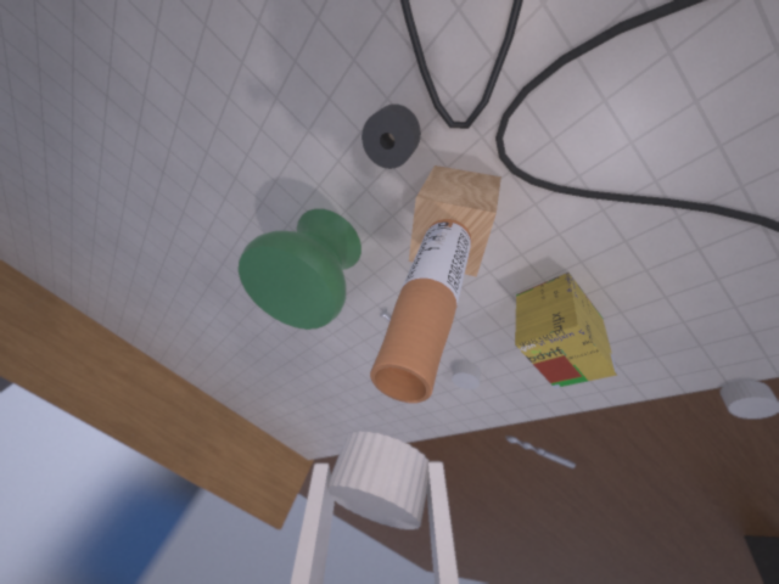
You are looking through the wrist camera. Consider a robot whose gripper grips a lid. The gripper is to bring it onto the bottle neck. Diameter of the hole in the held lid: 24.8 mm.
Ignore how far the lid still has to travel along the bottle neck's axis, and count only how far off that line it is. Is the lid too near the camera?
No
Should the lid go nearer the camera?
Yes
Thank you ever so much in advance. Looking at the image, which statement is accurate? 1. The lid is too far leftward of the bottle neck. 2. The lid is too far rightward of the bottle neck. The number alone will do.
2
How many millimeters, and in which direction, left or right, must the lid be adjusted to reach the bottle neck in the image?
3.1 mm, left
